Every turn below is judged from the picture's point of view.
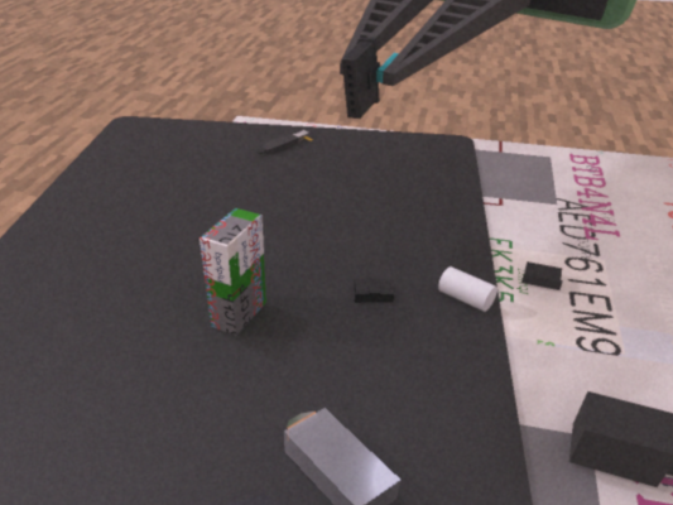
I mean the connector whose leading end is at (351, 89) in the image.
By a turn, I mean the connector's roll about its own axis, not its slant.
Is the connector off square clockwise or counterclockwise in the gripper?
Counterclockwise
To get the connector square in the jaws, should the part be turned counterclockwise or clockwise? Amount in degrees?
8° clockwise
